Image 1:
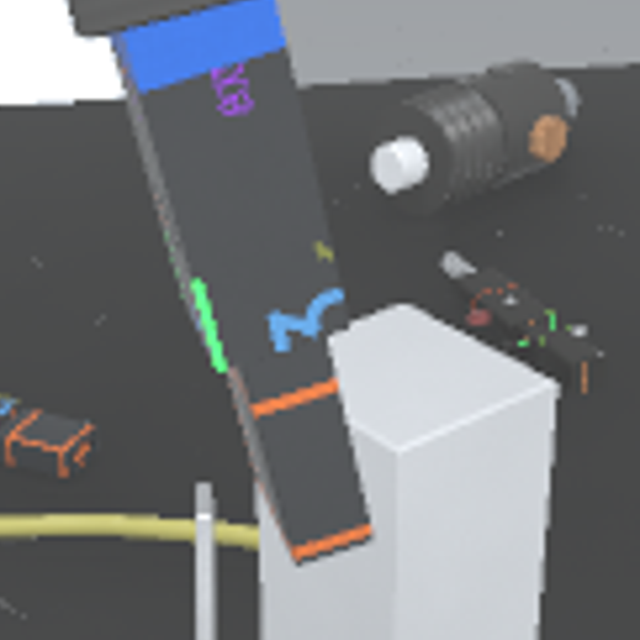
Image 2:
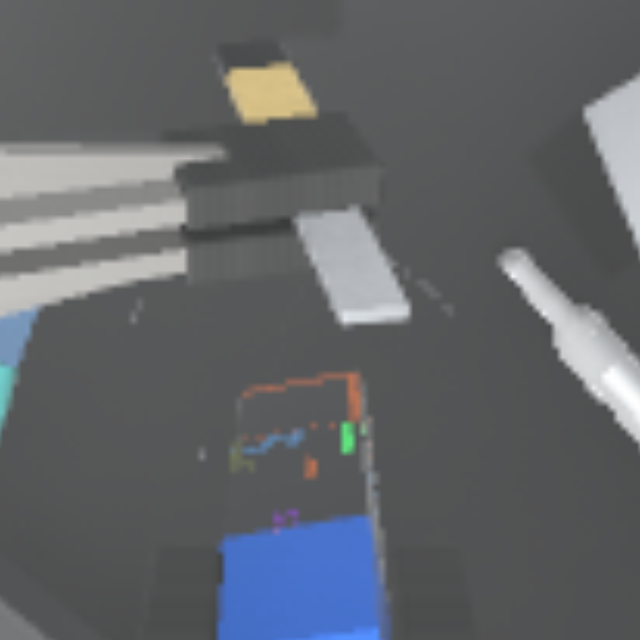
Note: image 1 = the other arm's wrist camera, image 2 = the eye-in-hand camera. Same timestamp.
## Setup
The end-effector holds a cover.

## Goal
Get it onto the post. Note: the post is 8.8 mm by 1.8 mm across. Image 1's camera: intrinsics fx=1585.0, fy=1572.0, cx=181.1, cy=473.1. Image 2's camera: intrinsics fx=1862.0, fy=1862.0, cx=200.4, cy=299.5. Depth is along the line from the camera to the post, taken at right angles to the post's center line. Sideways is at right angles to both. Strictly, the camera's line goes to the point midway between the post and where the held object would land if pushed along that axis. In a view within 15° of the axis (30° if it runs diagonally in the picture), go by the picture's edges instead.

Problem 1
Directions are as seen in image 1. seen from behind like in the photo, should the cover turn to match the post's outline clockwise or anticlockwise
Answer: clockwise
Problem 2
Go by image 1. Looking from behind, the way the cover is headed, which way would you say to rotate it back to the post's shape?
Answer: Clockwise.
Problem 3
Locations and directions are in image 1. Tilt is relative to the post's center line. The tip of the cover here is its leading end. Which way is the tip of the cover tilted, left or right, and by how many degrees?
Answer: Right, 13 degrees
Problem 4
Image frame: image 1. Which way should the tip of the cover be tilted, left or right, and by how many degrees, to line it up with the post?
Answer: Left, 13 degrees
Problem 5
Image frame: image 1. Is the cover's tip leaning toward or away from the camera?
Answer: It's leaning away from the camera.
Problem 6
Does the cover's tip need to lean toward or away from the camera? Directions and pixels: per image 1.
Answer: It needs to lean toward the camera.
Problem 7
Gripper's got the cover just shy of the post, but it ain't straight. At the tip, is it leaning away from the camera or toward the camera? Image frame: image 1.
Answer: Away
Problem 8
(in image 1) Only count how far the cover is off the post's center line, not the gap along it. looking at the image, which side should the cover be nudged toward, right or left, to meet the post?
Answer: left
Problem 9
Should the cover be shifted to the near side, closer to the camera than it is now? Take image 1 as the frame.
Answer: No
